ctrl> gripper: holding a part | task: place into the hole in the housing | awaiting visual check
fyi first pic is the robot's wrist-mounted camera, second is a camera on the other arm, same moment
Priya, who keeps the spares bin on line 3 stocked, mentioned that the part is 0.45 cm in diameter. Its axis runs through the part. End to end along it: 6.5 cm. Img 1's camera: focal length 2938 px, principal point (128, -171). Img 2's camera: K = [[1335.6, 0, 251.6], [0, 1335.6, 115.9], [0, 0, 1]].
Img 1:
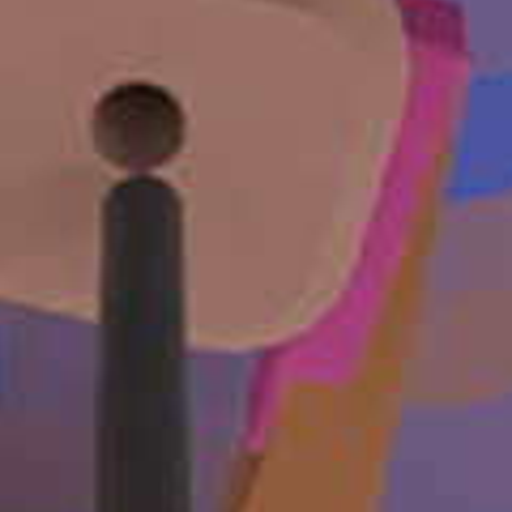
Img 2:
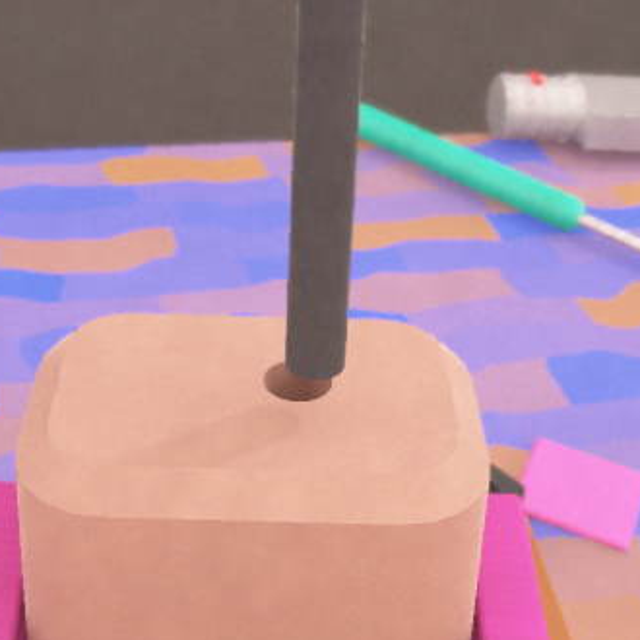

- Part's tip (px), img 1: (142, 212)
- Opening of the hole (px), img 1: (138, 126)
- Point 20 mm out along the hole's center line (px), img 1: (137, 278)
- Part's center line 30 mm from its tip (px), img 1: (142, 480)
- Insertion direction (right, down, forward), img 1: [0.01, -0.27, 0.96]
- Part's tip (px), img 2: (315, 362)
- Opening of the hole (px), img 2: (297, 380)
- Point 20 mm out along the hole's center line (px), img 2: (307, 150)
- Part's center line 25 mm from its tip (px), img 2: (329, 50)
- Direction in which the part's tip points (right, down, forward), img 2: [-0.02, 0.91, 0.42]
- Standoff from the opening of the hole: 4.0 mm
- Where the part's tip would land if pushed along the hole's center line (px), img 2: (313, 406)
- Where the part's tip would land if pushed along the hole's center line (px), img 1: (142, 183)
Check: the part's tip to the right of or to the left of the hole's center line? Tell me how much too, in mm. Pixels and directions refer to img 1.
Right, 0.2 mm
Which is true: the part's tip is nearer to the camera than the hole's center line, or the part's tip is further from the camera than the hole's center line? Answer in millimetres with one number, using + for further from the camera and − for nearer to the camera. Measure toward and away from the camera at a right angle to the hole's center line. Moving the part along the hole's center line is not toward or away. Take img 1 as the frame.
3.4
